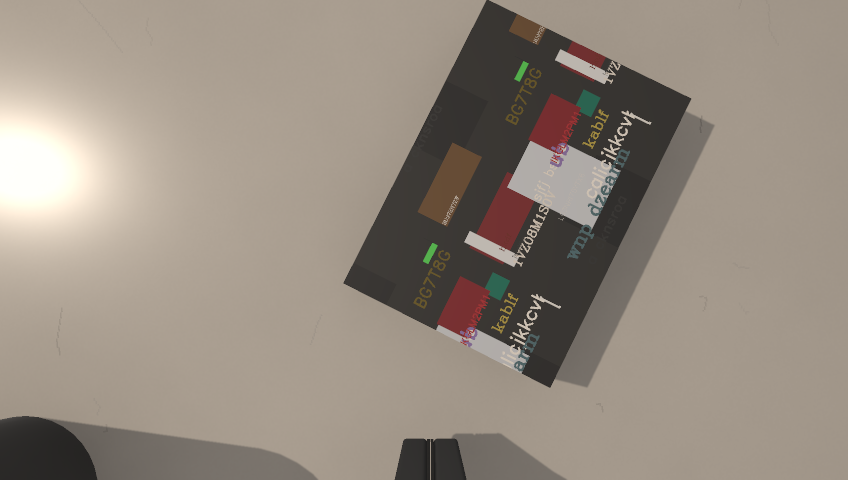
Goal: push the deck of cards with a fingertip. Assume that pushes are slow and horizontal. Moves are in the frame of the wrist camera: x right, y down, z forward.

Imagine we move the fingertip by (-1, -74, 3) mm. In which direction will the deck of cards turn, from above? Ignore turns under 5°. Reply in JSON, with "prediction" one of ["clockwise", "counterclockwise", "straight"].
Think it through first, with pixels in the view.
The push goes from (430, 470) to (425, 187).
In the view, it goes mostly up.
The center of mass is at (513, 194).
The push's line passes left of the center of mass.
Pushing up, left of the center of mass, turns it clockwise.
Answer: {"prediction": "clockwise"}
